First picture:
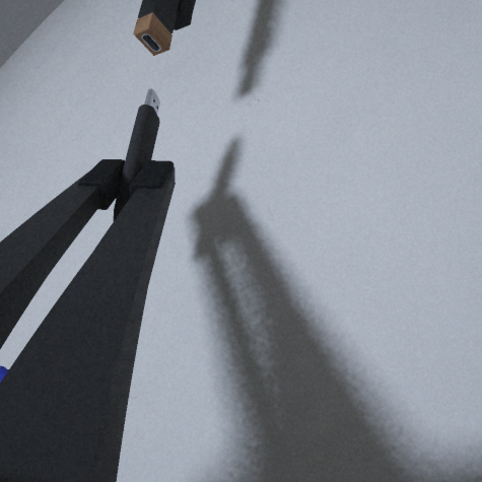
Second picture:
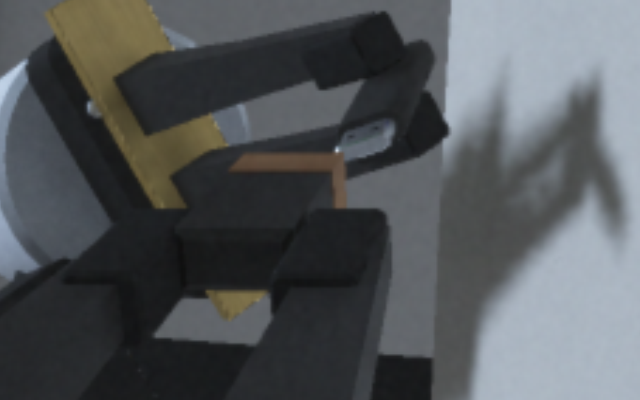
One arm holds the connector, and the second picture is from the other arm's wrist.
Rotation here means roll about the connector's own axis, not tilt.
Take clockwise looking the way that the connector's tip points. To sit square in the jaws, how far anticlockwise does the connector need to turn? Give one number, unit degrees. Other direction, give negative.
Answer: -7
